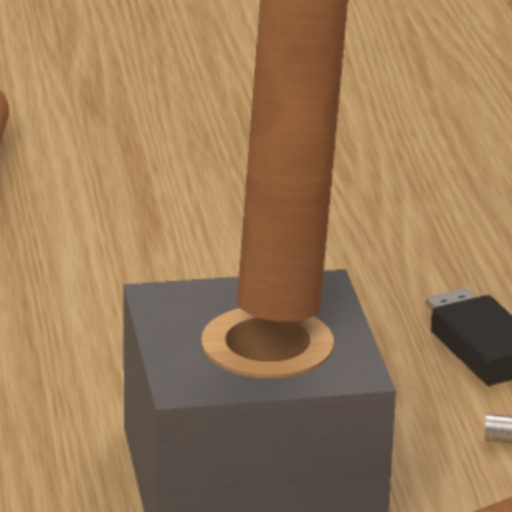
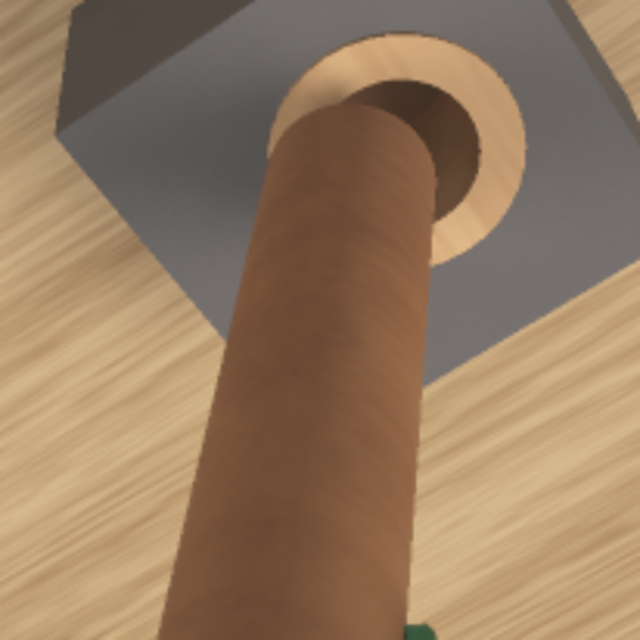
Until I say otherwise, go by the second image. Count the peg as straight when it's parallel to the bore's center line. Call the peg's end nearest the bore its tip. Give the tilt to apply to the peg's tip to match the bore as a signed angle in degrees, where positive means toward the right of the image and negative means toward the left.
-8°

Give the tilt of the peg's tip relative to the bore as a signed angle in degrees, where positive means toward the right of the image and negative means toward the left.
+8°

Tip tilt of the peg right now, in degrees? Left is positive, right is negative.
-8°

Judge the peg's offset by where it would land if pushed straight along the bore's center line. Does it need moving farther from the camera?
Yes.

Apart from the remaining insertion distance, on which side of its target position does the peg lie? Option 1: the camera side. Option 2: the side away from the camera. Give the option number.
1

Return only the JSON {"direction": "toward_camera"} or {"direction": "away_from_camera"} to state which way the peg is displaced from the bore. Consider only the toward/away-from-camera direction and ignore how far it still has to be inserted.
{"direction": "toward_camera"}

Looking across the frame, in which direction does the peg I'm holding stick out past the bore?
To the left.

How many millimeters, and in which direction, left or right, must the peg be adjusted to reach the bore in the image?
7 mm, right

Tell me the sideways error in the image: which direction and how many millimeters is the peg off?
Left, 7 mm
